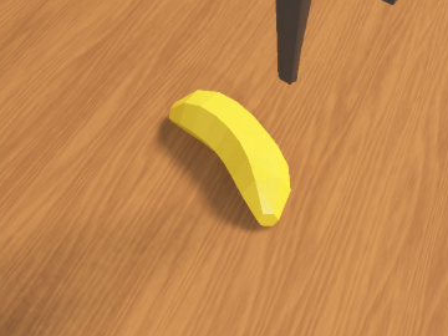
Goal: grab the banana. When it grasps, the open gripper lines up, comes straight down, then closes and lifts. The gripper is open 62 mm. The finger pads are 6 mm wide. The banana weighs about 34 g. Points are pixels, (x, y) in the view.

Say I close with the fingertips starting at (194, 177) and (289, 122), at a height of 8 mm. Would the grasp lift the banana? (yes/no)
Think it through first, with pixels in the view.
Way in: clear.
The fingers overlap it by 17 mm from their tips.
Width at the pads: 29 mm
Once gripped, the pads press on it about 5° from head-on.
Weight: about 34 g
Center of mass: (235, 143), 5 mm horizontally from the middle of where it's gripped
The pads can hold that.
Answer: yes
